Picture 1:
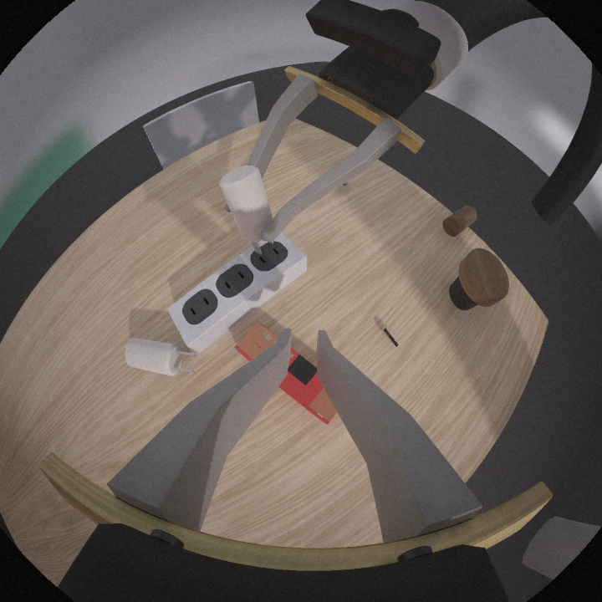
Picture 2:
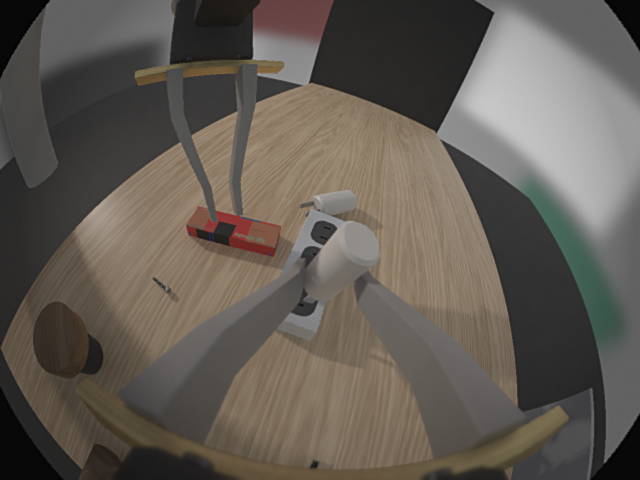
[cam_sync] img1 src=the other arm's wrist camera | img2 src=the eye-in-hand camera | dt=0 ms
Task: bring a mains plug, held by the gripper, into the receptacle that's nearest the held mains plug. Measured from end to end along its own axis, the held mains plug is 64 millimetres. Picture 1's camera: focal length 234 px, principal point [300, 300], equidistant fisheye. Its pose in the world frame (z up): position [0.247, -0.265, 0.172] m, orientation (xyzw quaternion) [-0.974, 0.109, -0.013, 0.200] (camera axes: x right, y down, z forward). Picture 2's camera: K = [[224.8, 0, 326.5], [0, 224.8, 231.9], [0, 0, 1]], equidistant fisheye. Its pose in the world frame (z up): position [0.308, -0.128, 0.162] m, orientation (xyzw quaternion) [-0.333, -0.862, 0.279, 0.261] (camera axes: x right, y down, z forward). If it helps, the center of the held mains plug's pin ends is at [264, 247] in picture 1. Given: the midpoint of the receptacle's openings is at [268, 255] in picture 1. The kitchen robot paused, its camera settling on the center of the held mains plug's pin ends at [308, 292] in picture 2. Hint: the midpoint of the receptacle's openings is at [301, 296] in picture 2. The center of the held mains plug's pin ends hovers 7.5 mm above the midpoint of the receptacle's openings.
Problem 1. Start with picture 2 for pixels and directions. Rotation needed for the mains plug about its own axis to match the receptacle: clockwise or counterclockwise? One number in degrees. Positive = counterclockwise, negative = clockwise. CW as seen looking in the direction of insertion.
-12.0

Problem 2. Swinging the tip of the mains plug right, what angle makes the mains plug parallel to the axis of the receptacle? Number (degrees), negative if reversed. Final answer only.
11.0

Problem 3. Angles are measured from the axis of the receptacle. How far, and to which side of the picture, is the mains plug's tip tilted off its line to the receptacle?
11.0° to the left
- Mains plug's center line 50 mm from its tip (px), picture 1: [244, 192]
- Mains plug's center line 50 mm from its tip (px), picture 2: [346, 255]
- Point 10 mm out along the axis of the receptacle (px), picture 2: [304, 290]
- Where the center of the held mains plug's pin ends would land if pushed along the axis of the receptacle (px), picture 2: [306, 297]
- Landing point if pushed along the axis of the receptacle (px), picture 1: [266, 253]
